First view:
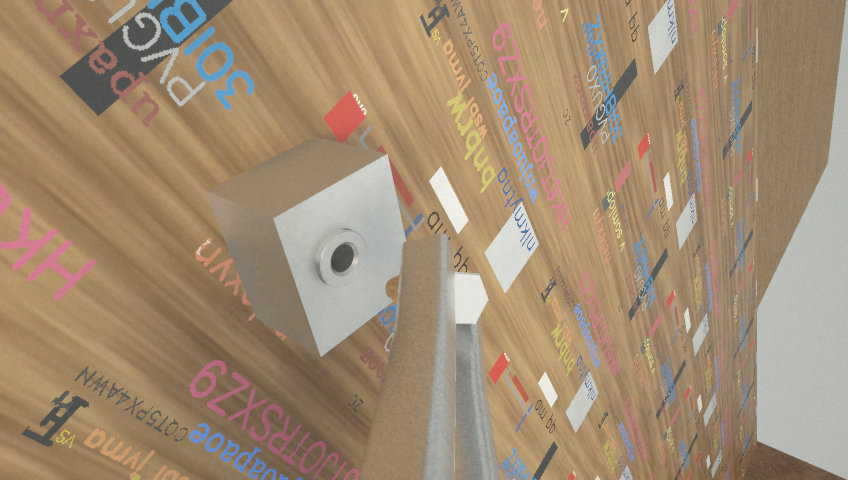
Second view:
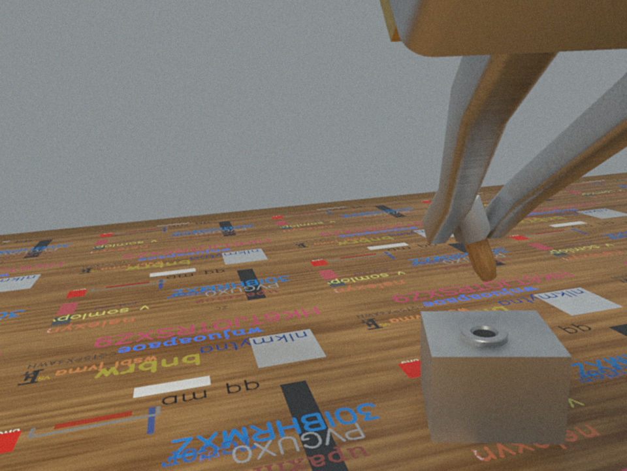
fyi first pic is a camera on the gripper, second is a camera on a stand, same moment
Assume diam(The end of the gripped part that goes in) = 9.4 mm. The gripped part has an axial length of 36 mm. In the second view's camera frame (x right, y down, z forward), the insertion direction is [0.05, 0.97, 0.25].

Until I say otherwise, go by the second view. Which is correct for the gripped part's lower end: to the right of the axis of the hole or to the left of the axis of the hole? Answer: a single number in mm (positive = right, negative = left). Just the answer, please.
1.1
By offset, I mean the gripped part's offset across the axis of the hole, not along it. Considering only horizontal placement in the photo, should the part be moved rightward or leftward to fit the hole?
It should be moved leftward.
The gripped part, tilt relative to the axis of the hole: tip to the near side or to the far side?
Far side
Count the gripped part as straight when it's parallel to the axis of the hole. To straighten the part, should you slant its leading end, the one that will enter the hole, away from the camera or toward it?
toward
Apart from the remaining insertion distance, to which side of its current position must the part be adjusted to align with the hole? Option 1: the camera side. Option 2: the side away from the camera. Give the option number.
2
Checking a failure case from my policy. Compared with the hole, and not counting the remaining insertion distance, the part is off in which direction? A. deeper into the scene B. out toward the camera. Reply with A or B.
B
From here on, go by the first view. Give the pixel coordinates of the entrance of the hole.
(344, 259)
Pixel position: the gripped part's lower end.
(394, 288)
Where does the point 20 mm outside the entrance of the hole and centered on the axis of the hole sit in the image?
(386, 277)
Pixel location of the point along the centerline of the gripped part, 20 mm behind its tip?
(430, 293)
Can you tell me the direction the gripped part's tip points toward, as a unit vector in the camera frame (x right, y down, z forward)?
[-0.54, -0.01, 0.84]
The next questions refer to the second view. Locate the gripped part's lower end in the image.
(488, 277)
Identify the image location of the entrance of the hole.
(484, 331)
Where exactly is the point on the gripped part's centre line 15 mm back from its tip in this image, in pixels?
(477, 246)
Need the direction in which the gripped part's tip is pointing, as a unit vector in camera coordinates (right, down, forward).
[0.41, 0.86, 0.32]
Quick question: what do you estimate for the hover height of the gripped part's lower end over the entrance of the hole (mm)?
25.6
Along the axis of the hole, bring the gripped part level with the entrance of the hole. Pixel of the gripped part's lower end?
(486, 333)
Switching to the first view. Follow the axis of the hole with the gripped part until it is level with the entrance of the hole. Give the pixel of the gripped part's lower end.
(340, 264)
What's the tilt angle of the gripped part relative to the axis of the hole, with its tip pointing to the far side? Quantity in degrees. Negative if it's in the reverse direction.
20
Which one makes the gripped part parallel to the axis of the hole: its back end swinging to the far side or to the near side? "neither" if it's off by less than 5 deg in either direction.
Far side
